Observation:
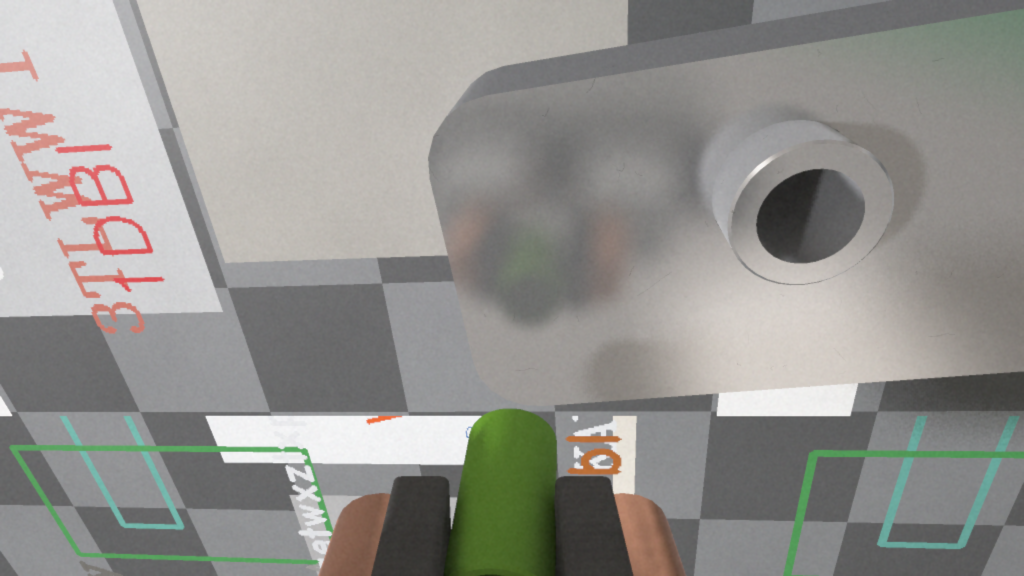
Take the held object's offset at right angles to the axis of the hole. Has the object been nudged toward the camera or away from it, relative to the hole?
Away from it
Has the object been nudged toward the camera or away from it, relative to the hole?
Away from it
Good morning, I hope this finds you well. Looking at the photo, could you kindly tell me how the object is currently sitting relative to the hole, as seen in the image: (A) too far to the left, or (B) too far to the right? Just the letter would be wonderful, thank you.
A
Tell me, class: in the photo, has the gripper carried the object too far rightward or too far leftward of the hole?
It has carried it too far leftward.
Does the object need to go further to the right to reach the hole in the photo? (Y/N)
Y
